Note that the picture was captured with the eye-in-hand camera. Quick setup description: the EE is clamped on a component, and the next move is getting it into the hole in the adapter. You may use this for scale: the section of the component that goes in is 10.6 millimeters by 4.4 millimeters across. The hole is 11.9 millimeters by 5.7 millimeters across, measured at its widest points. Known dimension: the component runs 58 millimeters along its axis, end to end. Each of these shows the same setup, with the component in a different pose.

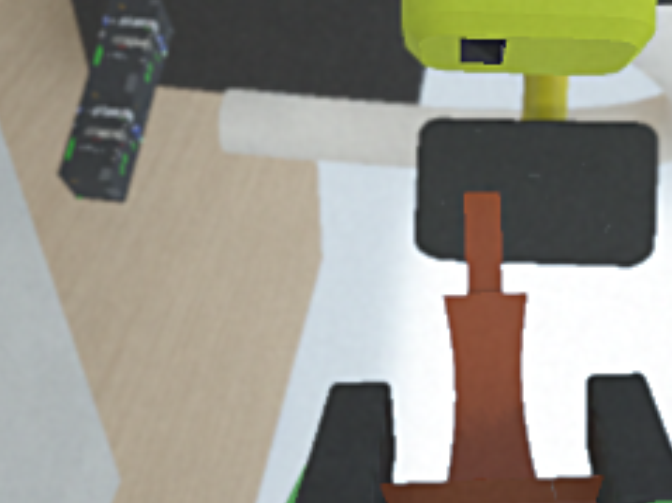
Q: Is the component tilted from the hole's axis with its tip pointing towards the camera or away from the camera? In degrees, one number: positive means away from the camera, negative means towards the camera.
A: 11.3

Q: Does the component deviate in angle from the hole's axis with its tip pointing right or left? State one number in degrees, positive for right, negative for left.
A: -3.2

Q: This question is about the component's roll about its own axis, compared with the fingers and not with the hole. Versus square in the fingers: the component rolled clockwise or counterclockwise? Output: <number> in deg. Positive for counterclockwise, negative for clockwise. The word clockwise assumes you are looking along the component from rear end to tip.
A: 0.0

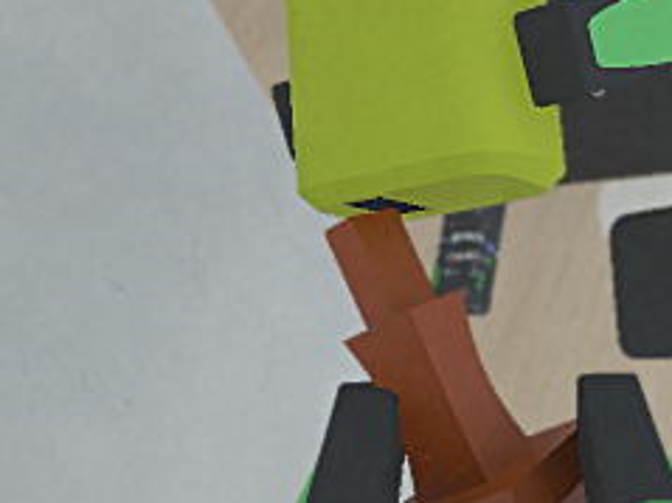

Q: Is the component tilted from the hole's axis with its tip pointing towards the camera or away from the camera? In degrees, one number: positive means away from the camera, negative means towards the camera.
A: -1.4

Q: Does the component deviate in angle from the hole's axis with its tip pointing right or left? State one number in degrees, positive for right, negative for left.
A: -19.7

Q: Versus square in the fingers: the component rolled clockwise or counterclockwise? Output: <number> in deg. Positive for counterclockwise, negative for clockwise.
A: 28.2

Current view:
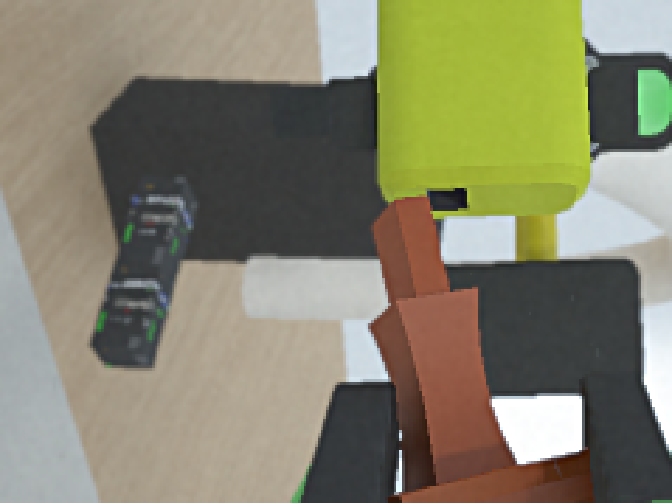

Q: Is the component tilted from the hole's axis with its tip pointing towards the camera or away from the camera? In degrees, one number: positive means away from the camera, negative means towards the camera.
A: 1.5

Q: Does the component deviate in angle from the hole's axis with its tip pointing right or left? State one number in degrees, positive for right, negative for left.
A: -11.2

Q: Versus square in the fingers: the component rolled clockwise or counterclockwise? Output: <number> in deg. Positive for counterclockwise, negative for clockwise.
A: -22.7

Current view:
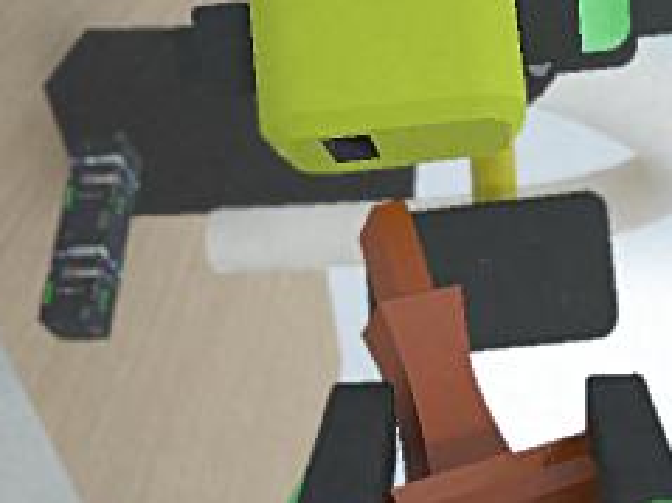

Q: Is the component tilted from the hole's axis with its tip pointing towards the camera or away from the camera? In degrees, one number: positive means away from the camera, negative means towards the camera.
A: 10.3

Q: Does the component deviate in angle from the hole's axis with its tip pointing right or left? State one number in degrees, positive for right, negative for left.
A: -10.4

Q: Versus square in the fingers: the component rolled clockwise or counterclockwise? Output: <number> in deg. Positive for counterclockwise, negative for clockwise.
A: -18.6

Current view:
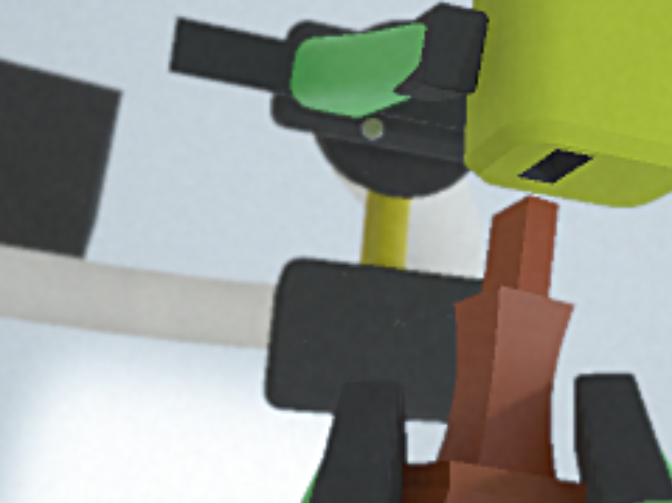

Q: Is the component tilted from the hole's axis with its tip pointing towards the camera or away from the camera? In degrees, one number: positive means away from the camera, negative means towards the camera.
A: 2.2

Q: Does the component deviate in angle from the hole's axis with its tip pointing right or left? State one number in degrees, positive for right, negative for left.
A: 4.8

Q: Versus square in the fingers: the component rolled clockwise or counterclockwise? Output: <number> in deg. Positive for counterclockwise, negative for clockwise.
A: -26.5

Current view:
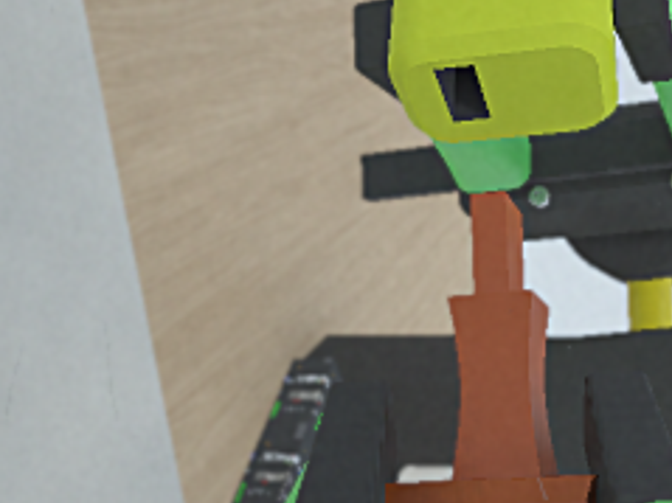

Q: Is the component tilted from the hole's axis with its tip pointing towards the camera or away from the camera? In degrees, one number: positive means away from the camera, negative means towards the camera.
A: -15.1

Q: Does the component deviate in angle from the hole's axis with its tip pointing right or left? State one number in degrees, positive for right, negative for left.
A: -3.3

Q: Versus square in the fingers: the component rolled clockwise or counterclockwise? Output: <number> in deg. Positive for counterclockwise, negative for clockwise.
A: 12.9

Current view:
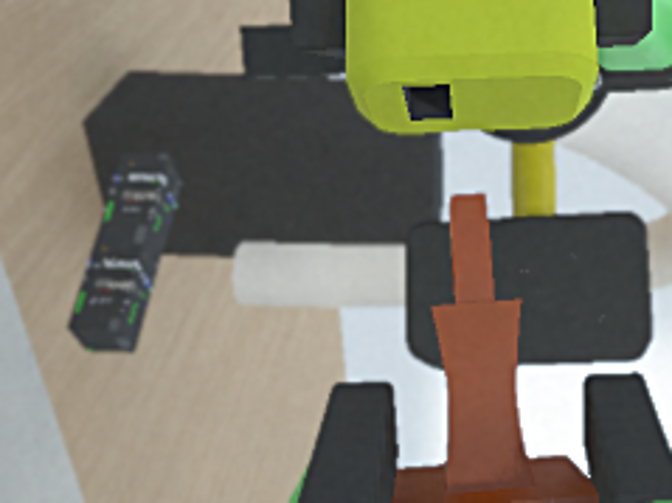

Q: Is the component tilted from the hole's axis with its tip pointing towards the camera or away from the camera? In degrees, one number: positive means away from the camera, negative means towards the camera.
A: -8.3

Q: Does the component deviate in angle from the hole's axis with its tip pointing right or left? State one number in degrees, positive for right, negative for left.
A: -2.2

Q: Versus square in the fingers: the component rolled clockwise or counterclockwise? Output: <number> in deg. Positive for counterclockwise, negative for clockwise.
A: -3.0

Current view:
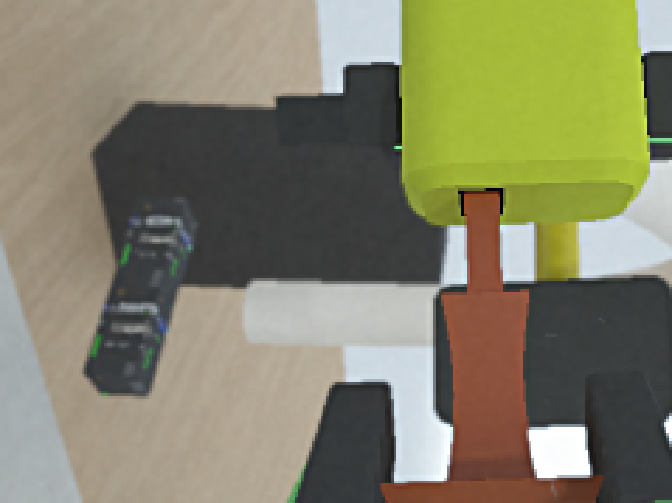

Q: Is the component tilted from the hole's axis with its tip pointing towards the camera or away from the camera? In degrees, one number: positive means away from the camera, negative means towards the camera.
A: 0.0

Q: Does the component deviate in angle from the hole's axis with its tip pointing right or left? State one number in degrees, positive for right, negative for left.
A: 0.0

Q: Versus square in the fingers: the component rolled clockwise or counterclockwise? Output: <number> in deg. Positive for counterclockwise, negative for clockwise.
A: 0.0
